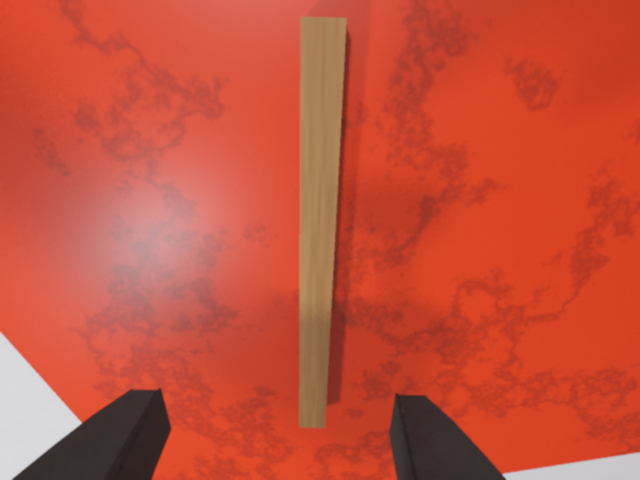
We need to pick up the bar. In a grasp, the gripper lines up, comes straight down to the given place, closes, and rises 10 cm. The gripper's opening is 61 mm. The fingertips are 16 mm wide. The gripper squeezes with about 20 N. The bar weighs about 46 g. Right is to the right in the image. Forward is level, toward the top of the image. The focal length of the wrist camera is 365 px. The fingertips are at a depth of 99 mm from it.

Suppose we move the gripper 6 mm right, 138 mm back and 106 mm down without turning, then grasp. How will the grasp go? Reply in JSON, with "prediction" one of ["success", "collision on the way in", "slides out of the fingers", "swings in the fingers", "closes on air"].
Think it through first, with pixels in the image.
Open fingertips: (270, 410) and (357, 412)
Their height above the table: 10 mm
Way in: clear.
The fingers overlap it by 7 mm from their tips.
Width at the pads: 17 mm
Once gripped, the pads press on it head-on.
Weight: about 46 g
Center of mass: (316, 271), 115 mm horizontally from the middle of where it's gripped
The pads can hold that.
Answer: {"prediction": "success"}

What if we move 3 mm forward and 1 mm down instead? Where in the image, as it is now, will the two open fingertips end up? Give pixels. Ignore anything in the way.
(166, 396) and (392, 401)

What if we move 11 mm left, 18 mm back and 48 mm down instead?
(192, 337) and (341, 340)

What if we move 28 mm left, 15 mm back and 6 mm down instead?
(93, 423) and (293, 427)
